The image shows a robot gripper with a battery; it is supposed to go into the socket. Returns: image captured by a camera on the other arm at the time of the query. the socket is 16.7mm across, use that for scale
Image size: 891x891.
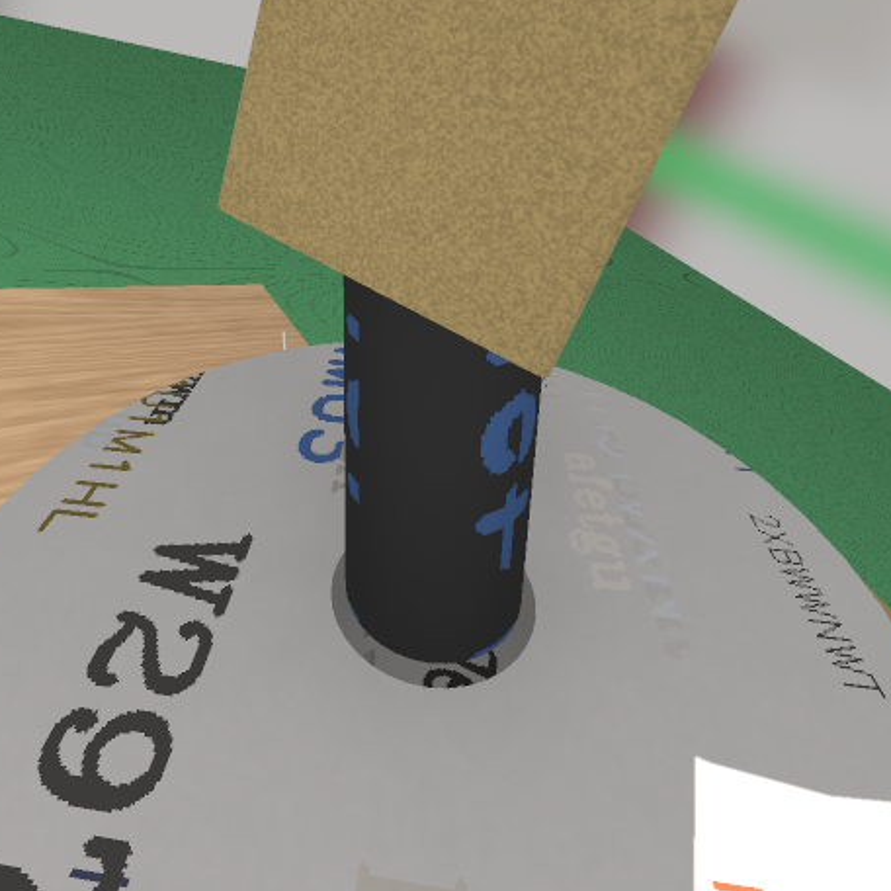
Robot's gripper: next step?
It's lined up and straight, so guide it straight in.
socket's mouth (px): (432, 589)
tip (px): (432, 585)
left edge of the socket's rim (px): (332, 578)
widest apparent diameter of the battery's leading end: 177 px
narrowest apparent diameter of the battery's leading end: 144 px
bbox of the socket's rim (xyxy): [331, 515, 535, 688]
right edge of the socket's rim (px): (535, 601)
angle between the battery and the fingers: 17°
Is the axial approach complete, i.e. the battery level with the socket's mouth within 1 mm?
yes
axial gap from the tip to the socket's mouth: 0.4 mm
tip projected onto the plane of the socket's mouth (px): (432, 589)
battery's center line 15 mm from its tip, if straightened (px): (438, 429)
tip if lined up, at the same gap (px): (432, 585)
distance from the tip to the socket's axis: 0.0 mm
